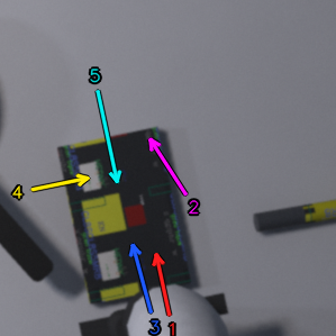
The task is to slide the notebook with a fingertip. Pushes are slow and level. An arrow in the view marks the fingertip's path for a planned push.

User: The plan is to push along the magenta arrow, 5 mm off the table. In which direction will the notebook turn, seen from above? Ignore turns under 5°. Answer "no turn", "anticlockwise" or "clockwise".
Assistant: anticlockwise
